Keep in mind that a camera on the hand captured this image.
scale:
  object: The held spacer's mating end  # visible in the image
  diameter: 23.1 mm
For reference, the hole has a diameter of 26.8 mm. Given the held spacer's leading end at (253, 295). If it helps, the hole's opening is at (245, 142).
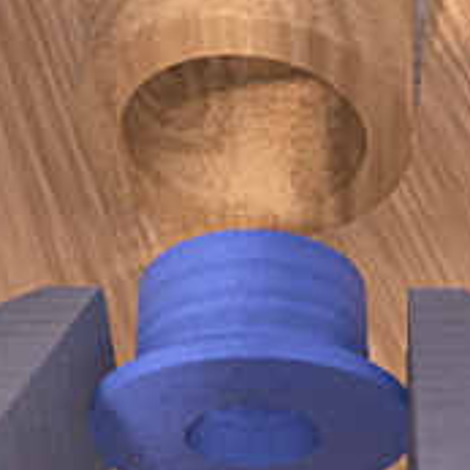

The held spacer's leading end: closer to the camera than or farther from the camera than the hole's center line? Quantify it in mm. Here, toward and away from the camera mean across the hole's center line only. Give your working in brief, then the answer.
Leading end at (253, 295), hole at (245, 142)
Gap along the axis ≈ 19.8 mm
Pushed straight in, it lands at (263, 144)
Its miss has a component of 1.0 px farther from the camera
Scale that way ≈ 5.9 px/mm
Offset = 1.0 / 5.9 = 0.2 mm
Final answer: Farther, 0.2 mm

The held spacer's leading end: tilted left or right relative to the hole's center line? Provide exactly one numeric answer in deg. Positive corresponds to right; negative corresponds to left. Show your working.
Leading end at (253, 295)
10 mm back along its center line: (253, 381)
If it were straight, that would be at (247, 381)
The difference has a component of 5.2 px right
At about 10.21 px/mm, that's 5.2 / 10.21 = 0.5 mm
Its back end leans asin(0.5 / 10) = 3° that way, so its leading end points left
Final answer: -3

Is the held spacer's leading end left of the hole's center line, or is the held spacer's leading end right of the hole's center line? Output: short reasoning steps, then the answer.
Leading end at (253, 295), hole at (245, 142)
Gap along the axis ≈ 19.8 mm
Pushed straight in, it lands at (263, 144)
Its miss has a component of 18.5 px right
Scale that way ≈ 9.16 px/mm
Offset = 18.5 / 9.16 = 2.0 mm
Final answer: Right
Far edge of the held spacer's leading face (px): (248, 352)
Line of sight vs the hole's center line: 50 deg
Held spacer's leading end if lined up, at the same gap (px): (233, 293)
